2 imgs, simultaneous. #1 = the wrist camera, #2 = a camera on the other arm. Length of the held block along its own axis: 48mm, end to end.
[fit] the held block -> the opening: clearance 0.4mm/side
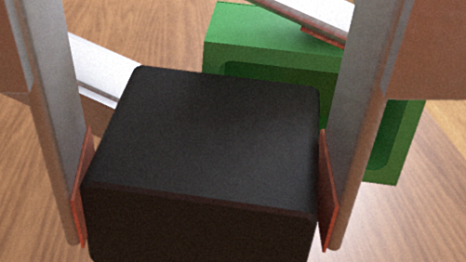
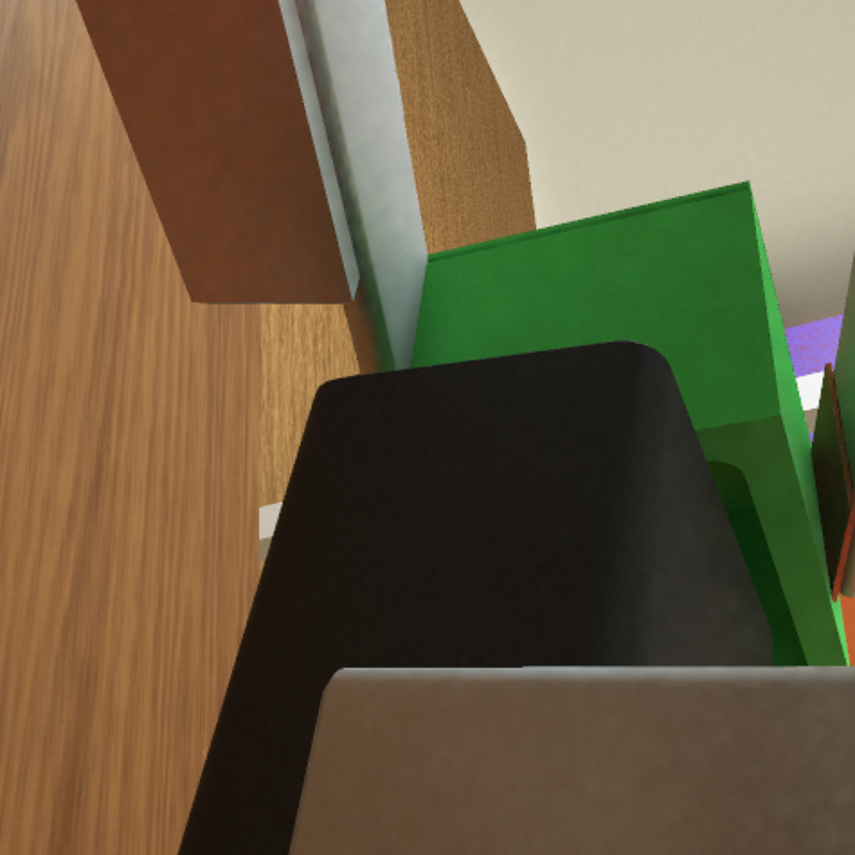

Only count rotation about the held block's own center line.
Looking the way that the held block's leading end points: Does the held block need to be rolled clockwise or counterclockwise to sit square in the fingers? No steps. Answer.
Counterclockwise
